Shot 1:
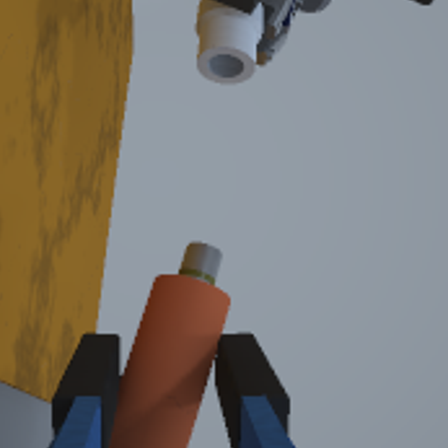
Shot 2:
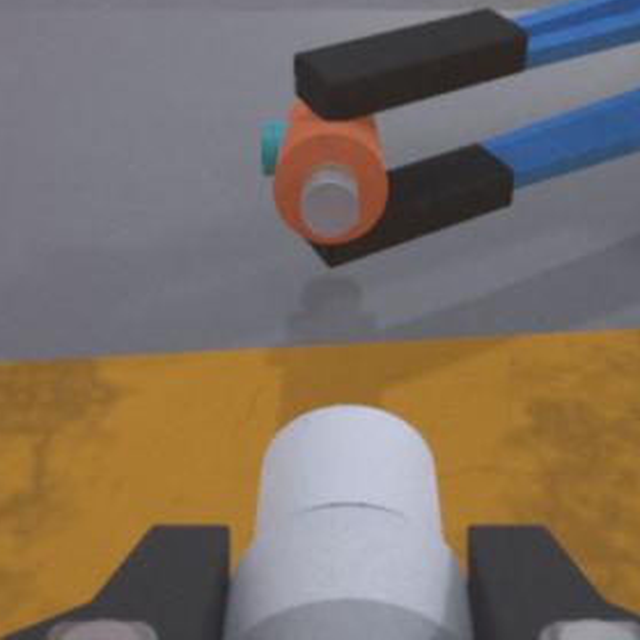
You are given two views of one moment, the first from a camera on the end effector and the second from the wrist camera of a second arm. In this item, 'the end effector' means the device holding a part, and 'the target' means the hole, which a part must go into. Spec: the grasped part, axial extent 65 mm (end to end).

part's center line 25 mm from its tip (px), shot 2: (330,165)
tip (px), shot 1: (205,250)
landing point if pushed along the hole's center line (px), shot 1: (223,72)
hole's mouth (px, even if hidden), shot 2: (348,475)

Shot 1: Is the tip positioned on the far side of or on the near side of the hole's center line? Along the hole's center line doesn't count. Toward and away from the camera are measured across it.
far side

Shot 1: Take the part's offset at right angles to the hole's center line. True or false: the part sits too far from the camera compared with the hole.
True
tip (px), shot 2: (330,210)
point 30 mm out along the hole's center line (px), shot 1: (217,157)
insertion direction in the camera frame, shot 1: [0.13, -0.87, 0.48]
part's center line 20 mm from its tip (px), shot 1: (181,327)
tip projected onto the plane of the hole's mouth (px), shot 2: (319,479)
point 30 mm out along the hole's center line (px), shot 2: (348,299)
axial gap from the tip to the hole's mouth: 0.0547 m
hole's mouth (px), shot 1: (225,66)
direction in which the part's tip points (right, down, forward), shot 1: [0.30, -0.84, 0.44]
